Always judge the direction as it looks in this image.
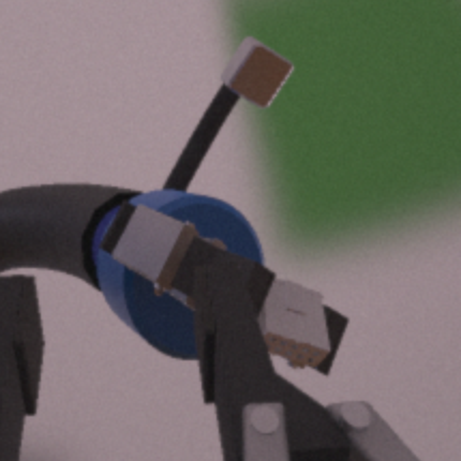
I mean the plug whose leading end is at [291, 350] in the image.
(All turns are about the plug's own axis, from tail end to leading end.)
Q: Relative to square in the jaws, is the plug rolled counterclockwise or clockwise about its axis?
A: Counterclockwise
